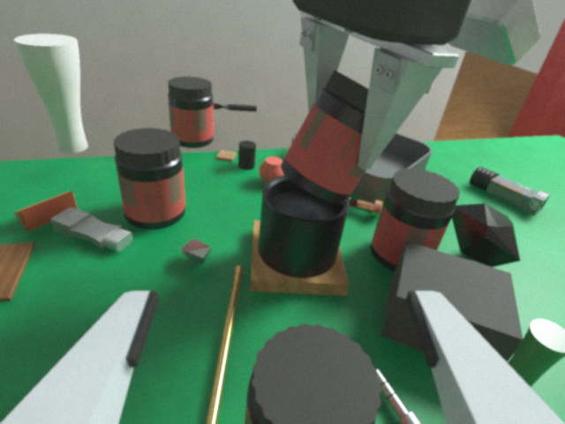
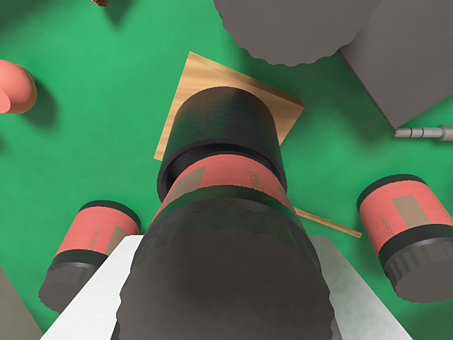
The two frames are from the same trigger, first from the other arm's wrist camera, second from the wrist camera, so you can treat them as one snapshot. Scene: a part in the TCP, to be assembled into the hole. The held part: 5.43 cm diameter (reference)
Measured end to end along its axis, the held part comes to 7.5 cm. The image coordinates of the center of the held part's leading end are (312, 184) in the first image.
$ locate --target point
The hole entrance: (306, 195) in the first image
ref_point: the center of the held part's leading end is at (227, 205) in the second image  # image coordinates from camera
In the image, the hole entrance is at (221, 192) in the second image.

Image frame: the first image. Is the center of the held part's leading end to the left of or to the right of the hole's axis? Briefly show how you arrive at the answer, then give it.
Leading end at (312, 184), hole at (306, 195)
Gap along the axis ≈ 11.0 mm
Pushed straight in, it lands at (310, 197)
Its miss has a component of 4.1 px to the right
Scale that way ≈ 1.34 px/mm
Offset = 4.1 / 1.34 = 3.1 mm
Answer: right

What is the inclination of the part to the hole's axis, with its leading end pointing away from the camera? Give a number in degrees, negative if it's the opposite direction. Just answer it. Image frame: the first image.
-14

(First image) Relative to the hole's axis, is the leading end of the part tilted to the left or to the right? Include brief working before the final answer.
Leading end at (312, 184)
50 mm back along its center line: (348, 123)
If it were straight, that would be at (323, 118)
The difference has a component of 26.2 px to the right
At about 1.51 px/mm, that's 26.2 / 1.51 = 17.4 mm
Its rear end leans asin(17.4 / 50) = 20° that way, so its leading end points to the left
Answer: left

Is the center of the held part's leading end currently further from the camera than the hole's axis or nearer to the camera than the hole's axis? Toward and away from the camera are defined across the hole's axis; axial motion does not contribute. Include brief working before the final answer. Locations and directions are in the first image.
The first image: leading end at (312, 184), hole at (306, 195)
The second image: leading end at (227, 205), hole at (221, 192)
Let g be the gap along the axis, d the offset away from the first image's camera, and s the offset to the right in the first image
s ≈ 3.1 mm
In the first image it looks 8.7 mm out along the axis: 0.85 g + 0.53 d = 8.7
In the second image it looks 2.8 mm across the axis (right is positive): -0.86 d + 0.51 s = 2.8
Solving: g = 11.1 mm, d = -1.4 mm
Answer: nearer

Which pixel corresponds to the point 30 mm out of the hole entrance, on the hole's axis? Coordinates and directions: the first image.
(311, 159)

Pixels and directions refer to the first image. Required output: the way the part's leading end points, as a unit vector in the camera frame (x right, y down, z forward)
[-0.46, 0.81, 0.36]

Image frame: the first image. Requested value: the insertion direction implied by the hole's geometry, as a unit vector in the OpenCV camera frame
[-0.10, 0.82, 0.57]

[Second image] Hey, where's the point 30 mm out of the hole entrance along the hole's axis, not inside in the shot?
(220, 240)

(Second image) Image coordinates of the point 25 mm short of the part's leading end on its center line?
(226, 230)

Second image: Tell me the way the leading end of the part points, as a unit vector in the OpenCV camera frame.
[0.01, -0.27, 0.96]

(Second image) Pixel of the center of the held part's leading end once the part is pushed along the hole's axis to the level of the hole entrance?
(227, 189)

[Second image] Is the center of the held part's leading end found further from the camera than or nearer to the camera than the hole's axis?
nearer

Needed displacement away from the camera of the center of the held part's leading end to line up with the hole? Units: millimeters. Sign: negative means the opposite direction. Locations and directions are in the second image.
1.9
